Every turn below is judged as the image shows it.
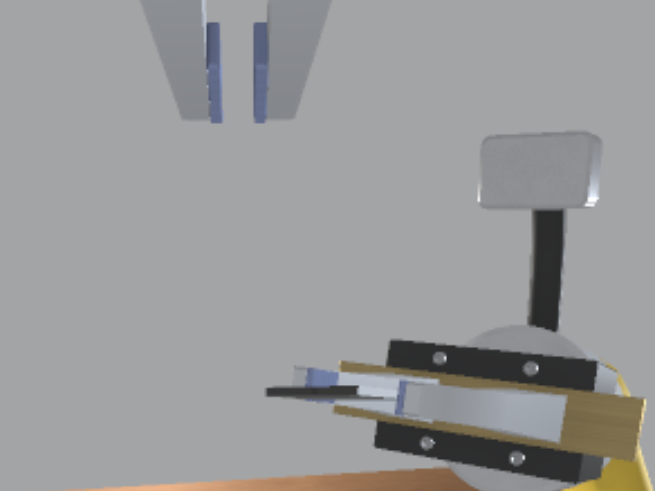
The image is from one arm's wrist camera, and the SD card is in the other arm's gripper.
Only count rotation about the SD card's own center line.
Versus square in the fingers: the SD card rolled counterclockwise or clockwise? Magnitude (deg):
Counterclockwise, 8 degrees
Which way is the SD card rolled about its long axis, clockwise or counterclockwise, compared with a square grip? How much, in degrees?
Counterclockwise, 8 degrees
